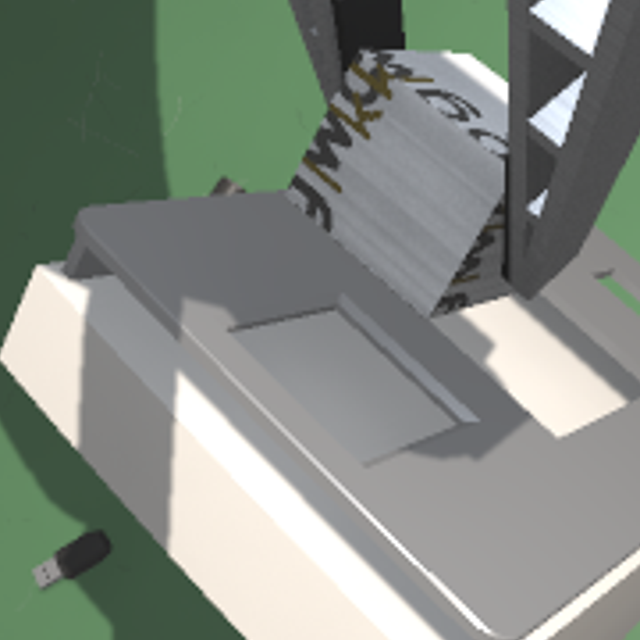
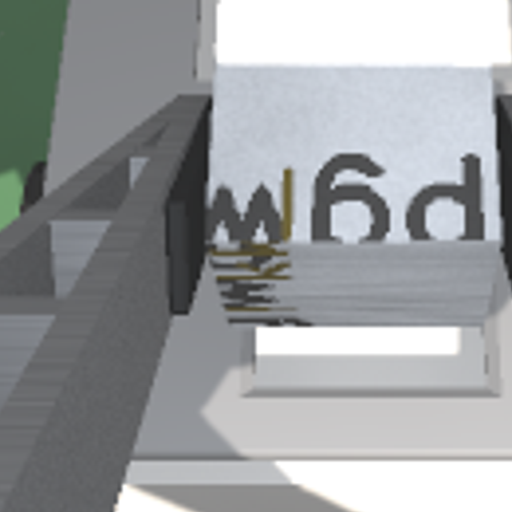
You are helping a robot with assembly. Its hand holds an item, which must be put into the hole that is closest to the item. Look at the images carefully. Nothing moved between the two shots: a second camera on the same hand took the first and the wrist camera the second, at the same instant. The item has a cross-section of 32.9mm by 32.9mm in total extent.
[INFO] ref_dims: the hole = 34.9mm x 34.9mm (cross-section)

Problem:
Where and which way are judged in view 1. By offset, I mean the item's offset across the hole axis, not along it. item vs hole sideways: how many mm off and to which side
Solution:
3 mm, left
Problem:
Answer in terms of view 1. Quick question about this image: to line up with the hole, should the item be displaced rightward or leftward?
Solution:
It should be displaced rightward.
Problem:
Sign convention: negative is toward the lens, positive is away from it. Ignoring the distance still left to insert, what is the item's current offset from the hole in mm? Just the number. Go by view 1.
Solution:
-2
